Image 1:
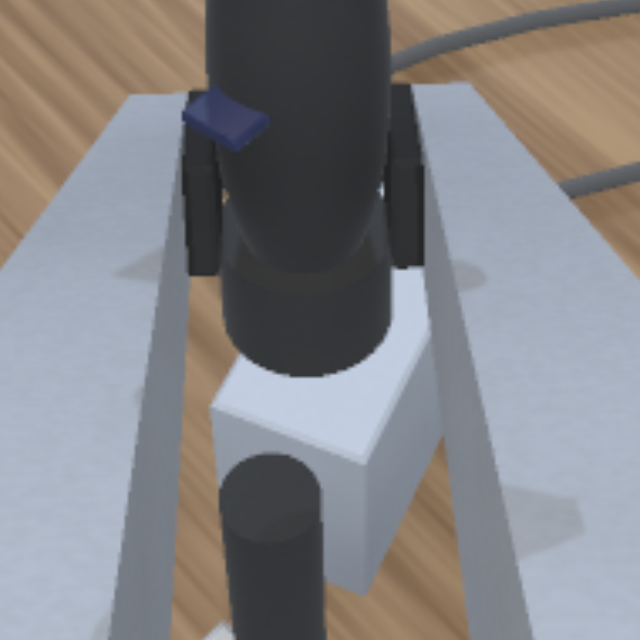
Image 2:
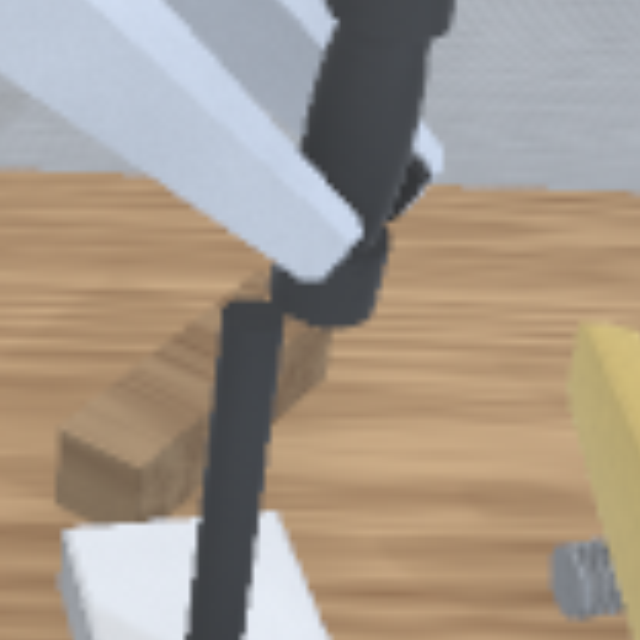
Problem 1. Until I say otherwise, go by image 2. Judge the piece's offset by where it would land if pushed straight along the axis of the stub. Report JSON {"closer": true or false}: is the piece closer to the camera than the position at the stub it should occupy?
{"closer": true}
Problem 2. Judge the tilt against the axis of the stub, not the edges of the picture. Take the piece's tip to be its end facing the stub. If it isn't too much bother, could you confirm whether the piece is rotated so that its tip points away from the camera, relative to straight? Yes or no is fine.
Yes
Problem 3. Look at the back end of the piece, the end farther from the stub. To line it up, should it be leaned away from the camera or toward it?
Away
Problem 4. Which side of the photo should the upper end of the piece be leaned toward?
The left.
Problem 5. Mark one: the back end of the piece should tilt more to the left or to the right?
left
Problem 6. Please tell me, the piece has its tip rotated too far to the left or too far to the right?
Too far to the left.
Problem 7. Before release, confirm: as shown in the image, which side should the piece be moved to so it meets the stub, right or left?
Left
